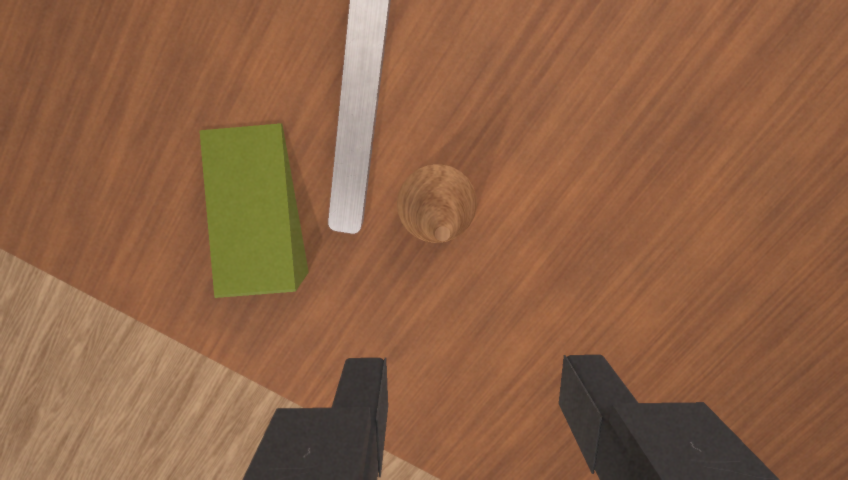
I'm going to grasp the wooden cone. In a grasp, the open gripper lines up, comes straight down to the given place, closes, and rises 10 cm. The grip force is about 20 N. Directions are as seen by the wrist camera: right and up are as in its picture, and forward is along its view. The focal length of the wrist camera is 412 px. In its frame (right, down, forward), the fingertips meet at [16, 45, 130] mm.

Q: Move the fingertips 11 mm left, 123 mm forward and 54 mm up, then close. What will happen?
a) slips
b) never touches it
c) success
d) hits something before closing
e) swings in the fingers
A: c

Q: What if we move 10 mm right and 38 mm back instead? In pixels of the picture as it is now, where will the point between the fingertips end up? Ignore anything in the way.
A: [541, 439]

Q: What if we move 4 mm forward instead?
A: [472, 376]
